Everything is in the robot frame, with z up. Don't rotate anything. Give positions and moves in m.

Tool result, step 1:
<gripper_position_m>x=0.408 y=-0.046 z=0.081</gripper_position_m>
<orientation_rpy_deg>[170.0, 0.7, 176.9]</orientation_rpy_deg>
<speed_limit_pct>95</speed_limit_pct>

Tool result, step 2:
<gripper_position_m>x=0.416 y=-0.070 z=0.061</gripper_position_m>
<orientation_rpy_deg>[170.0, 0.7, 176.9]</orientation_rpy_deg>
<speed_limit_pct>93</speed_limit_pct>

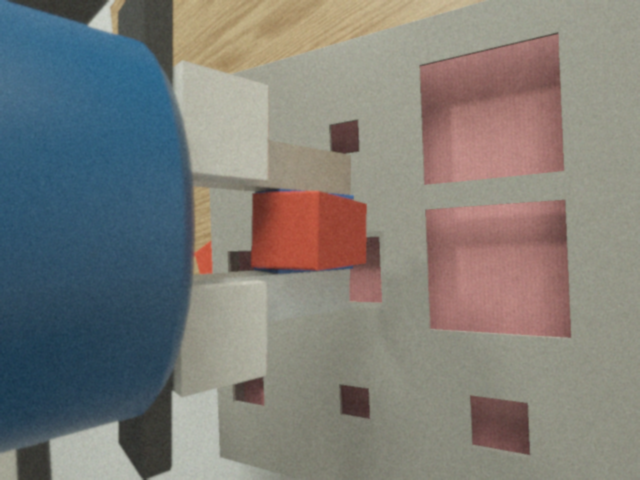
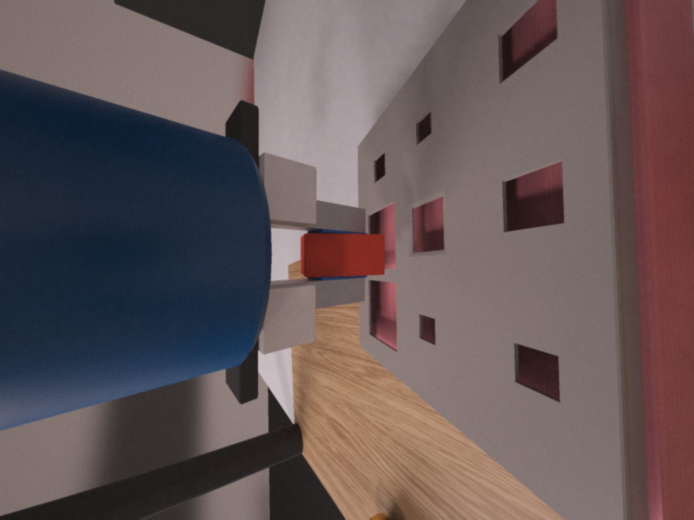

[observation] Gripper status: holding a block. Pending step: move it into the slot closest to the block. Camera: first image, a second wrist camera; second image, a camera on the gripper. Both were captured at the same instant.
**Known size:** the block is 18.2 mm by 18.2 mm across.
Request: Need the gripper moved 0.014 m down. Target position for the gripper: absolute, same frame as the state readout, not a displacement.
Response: x=0.416 y=-0.070 z=0.047
